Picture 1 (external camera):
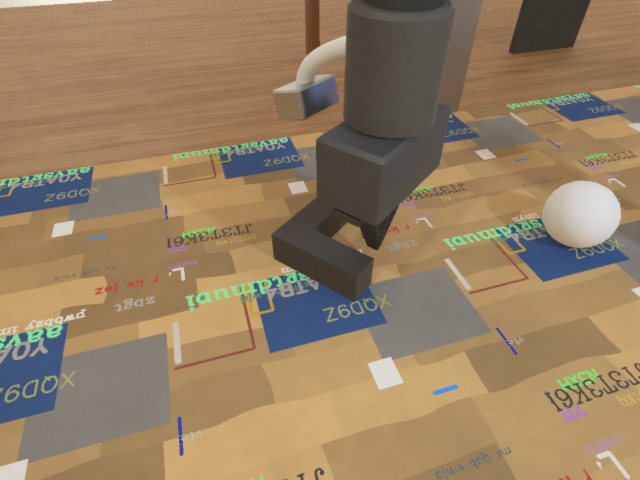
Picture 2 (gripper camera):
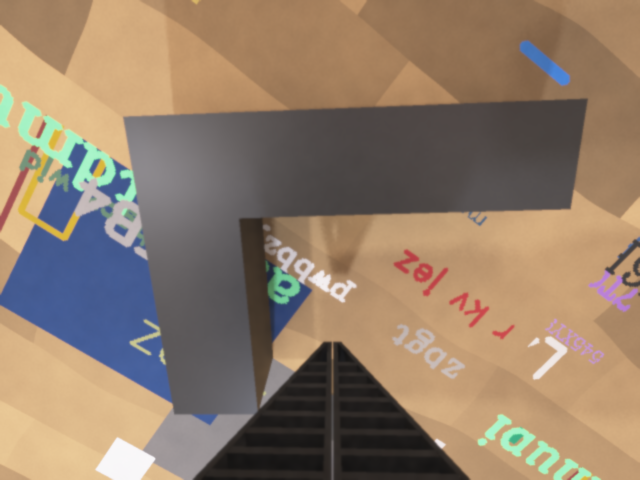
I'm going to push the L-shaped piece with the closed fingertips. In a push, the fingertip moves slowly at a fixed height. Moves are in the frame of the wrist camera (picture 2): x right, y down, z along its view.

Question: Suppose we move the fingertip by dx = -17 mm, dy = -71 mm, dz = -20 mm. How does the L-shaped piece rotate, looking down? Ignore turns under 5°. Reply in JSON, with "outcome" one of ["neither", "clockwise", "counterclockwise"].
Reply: {"outcome": "neither"}

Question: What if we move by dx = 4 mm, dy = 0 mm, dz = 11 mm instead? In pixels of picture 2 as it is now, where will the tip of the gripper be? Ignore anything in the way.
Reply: (342, 345)

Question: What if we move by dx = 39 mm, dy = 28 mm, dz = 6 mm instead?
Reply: (443, 428)

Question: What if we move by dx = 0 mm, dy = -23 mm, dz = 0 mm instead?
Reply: (332, 285)

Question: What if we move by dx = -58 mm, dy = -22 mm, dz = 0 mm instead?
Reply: (159, 289)
